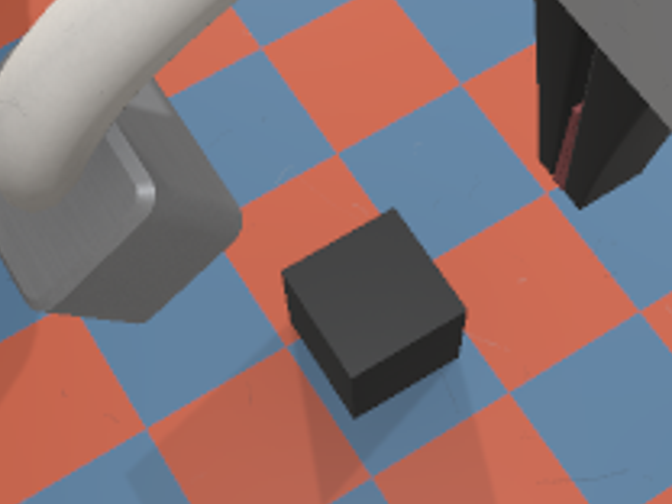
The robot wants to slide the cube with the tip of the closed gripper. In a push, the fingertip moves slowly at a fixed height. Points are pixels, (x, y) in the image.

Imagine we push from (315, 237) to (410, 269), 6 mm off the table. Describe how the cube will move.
It slides, and turns clockwise by about 30° (seen from above).

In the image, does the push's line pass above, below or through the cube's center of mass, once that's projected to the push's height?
Above it

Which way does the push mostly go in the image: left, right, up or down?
right
